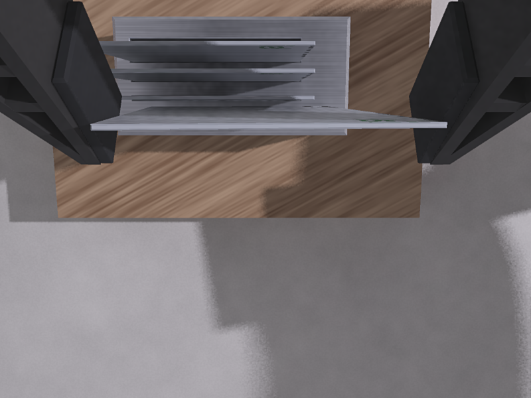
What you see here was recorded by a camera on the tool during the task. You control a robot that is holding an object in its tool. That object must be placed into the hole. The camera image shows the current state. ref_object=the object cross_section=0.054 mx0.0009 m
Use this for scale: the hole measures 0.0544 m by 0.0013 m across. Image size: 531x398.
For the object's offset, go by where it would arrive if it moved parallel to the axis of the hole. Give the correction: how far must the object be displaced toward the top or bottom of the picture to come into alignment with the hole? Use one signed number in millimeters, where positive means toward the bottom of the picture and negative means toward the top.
-20.9 mm
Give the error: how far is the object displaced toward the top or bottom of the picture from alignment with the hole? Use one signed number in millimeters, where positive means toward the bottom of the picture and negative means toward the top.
+20.9 mm
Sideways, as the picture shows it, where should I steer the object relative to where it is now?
Further left
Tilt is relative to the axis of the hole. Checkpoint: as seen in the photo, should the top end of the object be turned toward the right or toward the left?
left
